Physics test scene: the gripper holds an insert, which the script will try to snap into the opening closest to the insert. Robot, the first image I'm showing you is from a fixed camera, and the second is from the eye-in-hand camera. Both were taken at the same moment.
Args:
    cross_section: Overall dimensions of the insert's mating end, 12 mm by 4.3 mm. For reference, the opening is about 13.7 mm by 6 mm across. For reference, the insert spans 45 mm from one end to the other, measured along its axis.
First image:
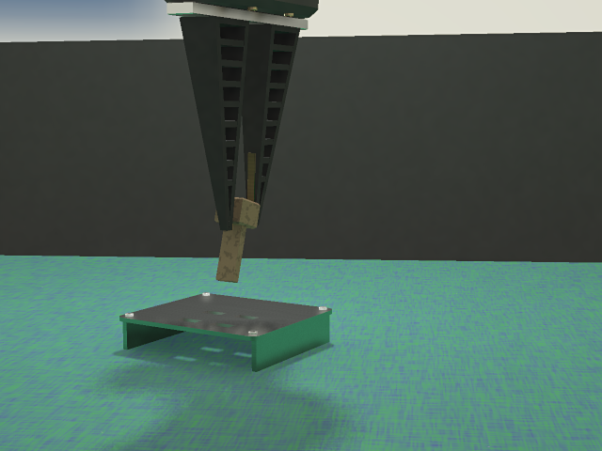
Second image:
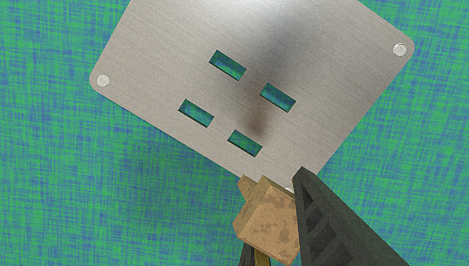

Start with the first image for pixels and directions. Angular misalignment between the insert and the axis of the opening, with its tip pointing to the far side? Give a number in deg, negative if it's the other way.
-13
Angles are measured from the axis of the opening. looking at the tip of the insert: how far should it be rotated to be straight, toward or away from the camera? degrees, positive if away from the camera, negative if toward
+13°
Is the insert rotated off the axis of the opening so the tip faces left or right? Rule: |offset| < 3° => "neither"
left
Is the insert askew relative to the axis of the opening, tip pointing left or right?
left
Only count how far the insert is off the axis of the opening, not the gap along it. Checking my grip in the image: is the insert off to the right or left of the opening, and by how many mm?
Right, 3.1 mm
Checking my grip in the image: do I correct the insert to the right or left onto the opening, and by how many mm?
Left, 3.1 mm
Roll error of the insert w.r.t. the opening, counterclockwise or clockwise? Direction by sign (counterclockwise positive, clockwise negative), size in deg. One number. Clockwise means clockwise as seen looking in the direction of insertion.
0
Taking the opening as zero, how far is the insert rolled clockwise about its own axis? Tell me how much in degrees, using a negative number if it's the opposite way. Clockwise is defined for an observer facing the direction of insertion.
0
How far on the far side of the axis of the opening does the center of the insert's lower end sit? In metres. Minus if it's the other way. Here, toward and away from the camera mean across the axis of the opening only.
-0.0066
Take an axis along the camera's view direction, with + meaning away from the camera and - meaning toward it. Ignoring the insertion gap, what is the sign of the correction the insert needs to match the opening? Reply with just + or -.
+
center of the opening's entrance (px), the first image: (221, 324)
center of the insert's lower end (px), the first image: (226, 281)
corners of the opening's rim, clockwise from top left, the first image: (208, 324), (215, 322), (234, 325), (228, 327)
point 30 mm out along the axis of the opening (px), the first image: (220, 271)
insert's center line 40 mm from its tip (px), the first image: (237, 209)
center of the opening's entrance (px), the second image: (244, 143)
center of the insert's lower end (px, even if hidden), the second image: (253, 187)
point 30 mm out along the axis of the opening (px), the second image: (243, 176)
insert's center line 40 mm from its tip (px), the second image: (276, 221)
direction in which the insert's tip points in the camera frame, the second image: [-0.12, -0.13, 0.98]
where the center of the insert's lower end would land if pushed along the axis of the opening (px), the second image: (253, 158)
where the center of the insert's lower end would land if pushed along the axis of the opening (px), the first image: (227, 327)
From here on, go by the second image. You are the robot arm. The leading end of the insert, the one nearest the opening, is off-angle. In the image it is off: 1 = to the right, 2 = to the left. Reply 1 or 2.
2
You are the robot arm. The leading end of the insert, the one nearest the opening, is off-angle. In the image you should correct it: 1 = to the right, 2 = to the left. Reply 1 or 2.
1
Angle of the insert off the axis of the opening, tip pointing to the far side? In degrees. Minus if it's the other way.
14
